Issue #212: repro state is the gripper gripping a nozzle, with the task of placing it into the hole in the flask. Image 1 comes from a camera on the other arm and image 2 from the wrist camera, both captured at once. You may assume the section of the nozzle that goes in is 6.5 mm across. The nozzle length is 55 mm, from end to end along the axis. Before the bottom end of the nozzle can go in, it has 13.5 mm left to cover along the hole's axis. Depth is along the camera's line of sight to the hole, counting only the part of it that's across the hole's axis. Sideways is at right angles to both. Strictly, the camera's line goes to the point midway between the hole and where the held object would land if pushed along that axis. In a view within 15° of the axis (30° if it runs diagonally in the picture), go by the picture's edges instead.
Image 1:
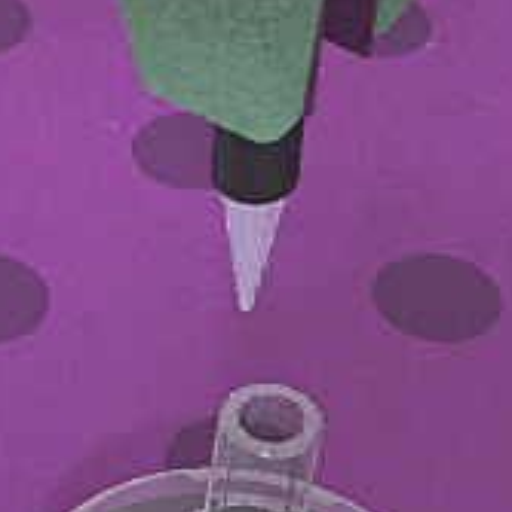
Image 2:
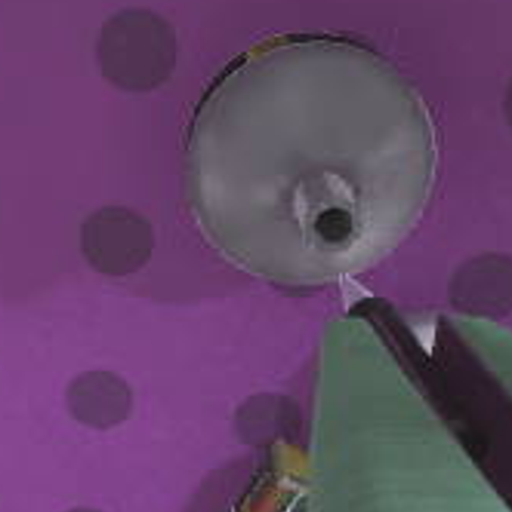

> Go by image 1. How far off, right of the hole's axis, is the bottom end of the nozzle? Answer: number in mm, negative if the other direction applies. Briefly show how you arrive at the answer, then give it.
Tip at (245, 306), hole at (271, 418)
Gap along the axis ≈ 13.5 mm
Pushed straight in, it lands at (231, 399)
Its miss has a component of 42.7 px left
Scale that way ≈ 9.48 px/mm
Offset = 42.7 / 9.48 = 4.5 mm
So: -4.5
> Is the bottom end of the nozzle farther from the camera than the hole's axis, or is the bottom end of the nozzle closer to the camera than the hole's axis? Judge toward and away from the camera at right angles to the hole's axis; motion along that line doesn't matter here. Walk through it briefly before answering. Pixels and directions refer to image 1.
Image 1: tip at (245, 306), hole at (271, 418)
Image 2: tip at (342, 276), hole at (333, 225)
Let g be the gap along the axis, d the offset away from image 1's camera, and s the offset to the right in image 1
s ≈ -4.5 mm
In image 1 it looks 10.7 mm out along the axis: 0.7 g + 0.71 d + 0.01 s = 10.7
In image 2 it looks -2.0 mm across the axis (right is positive): -1.0 d + 0.02 s = -2.0
Solving: g = 13.4 mm, d = 1.9 mm
So: farther
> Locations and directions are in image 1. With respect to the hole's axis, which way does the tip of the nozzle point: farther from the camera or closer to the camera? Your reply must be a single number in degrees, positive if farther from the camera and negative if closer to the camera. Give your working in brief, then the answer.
Tip at (245, 306)
20 mm back along its center line: (256, 160)
If it were straight, that would be at (269, 150)
The difference has a component of 10.3 px closer to the camera
At about 6.83 px/mm, that's 10.3 / 6.83 = 1.5 mm
Its back end leans asin(1.5 / 20) = 4° that way, so its tip points farther from the camera
So: 4
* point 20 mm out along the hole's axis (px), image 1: (296, 277)
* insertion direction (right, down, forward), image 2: [0.09, -0.43, 0.90]
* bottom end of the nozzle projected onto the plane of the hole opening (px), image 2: (332, 250)
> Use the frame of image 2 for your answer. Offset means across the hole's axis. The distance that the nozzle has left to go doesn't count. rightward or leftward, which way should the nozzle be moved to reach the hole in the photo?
rightward
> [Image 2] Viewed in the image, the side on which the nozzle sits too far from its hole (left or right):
Left
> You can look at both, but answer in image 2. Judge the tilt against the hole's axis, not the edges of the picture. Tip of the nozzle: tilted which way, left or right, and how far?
4° to the left
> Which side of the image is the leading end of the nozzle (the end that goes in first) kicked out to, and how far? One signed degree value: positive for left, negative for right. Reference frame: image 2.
4°
